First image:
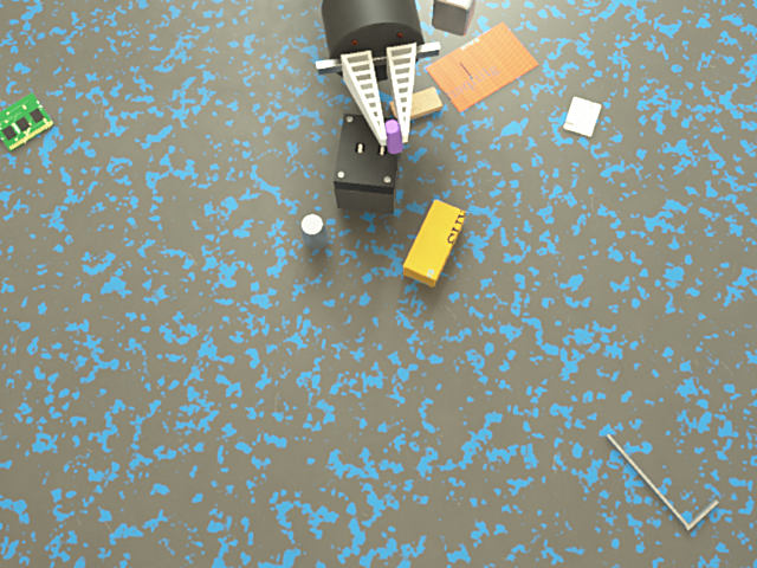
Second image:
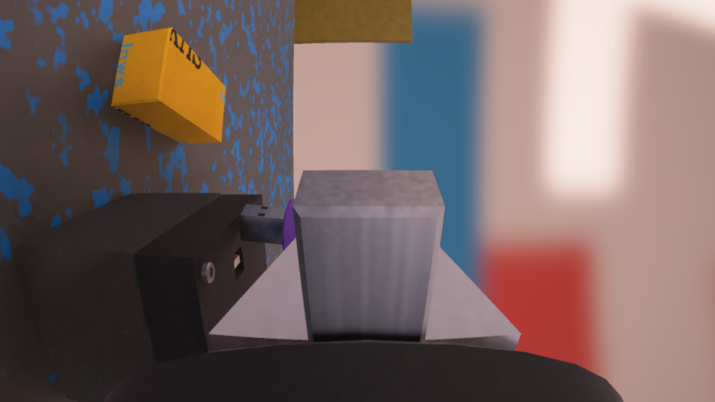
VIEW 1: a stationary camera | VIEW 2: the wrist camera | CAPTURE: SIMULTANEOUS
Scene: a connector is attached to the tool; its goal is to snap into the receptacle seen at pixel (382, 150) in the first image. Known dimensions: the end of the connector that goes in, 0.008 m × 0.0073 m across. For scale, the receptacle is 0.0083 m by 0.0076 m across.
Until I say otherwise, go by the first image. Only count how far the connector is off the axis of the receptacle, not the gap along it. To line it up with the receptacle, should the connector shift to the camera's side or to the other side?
the other side

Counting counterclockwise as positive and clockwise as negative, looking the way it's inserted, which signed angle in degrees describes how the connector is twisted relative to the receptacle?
17°

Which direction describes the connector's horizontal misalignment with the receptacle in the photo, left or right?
Right

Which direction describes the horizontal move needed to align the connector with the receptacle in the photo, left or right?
Left

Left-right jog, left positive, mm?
11 mm

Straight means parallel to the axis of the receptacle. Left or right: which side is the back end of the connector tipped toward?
Left

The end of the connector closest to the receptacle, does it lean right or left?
It leans right.

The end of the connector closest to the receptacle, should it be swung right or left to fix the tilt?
It should be swung left.
